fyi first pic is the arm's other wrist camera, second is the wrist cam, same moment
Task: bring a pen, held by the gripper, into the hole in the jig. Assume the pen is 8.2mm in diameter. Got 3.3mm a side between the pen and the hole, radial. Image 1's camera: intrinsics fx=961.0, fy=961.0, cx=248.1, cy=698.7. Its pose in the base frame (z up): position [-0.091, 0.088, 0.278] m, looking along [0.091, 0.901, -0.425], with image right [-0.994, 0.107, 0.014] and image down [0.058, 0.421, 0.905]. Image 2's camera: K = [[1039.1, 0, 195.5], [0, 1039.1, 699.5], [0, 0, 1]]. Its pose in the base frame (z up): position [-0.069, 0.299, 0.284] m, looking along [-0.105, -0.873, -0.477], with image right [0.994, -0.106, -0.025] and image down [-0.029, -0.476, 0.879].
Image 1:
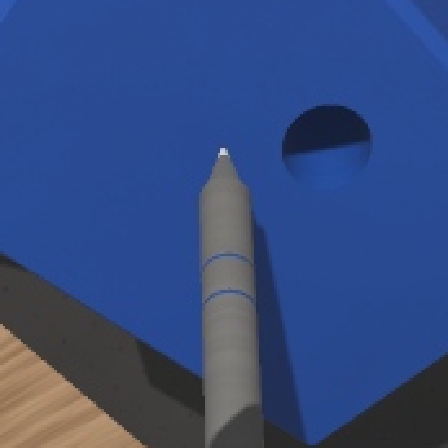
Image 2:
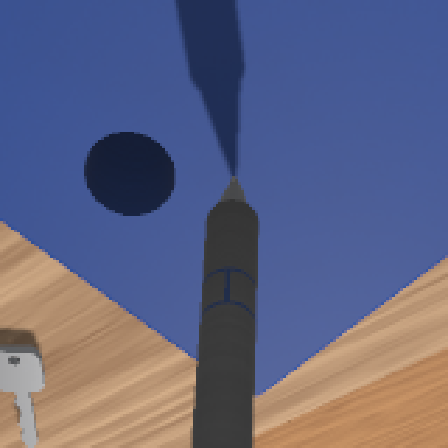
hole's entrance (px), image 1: [326, 148]
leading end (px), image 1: [223, 149]
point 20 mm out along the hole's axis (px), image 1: [333, 233]
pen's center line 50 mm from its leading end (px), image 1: [232, 390]
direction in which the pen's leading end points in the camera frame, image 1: [-0.04, -0.92, 0.39]
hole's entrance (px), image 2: [129, 175]
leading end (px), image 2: [234, 178]
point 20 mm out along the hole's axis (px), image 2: [122, 258]
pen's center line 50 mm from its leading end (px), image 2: [224, 397]
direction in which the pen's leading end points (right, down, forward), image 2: [0.05, -0.86, 0.51]
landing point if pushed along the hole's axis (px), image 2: [234, 177]
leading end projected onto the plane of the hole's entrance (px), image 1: [223, 148]

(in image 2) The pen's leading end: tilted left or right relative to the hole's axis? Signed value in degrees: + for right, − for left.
+1

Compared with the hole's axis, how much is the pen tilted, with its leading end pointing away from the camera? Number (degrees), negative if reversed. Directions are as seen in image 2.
+2

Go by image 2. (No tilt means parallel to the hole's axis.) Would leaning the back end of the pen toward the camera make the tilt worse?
Yes

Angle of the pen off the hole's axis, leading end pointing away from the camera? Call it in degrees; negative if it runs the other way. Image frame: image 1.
-2
